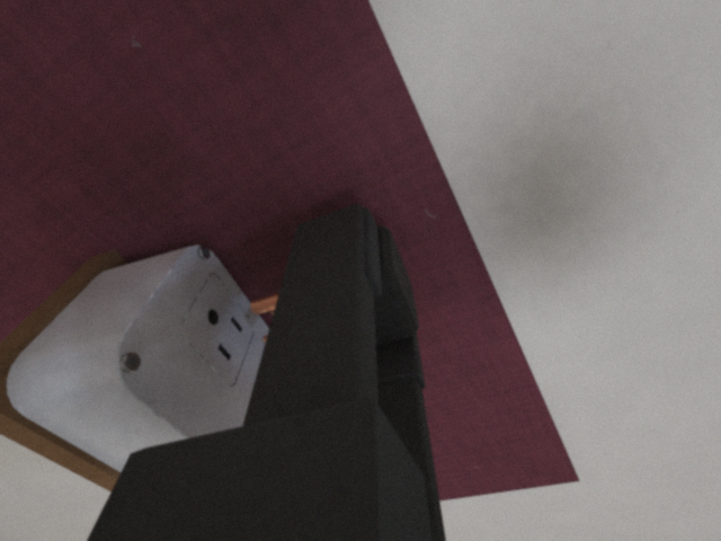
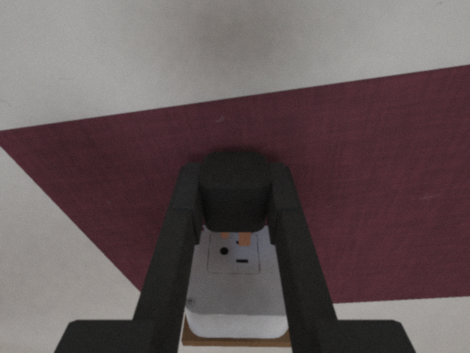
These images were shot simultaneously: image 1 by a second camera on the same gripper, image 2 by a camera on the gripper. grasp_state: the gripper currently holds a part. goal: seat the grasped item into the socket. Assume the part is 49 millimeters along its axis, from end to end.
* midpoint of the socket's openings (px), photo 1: x=222, y=328
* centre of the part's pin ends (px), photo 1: x=263, y=319
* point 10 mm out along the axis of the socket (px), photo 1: x=247, y=323
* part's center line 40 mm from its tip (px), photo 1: x=375, y=286
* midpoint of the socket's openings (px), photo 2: x=233, y=251
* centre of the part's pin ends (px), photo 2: x=235, y=236
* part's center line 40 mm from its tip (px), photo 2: x=235, y=182
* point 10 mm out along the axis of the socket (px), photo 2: x=234, y=242
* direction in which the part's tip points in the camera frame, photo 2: [0.00, 0.79, 0.61]
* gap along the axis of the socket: 15.8 mm
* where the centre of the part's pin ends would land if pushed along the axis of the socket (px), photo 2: x=233, y=251
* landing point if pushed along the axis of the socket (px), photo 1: x=223, y=328
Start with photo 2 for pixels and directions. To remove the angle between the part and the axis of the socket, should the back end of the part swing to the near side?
yes
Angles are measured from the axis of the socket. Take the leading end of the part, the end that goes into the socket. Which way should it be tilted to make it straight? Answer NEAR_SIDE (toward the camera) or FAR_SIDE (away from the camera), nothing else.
FAR_SIDE
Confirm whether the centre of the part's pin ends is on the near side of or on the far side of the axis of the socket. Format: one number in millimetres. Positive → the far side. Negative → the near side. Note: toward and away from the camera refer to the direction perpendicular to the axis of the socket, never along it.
0.2
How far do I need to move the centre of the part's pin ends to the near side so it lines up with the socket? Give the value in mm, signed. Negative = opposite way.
0.2
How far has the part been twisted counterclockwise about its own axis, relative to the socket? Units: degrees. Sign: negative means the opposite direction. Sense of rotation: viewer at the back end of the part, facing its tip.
0
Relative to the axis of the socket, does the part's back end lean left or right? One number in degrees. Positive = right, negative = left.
-3
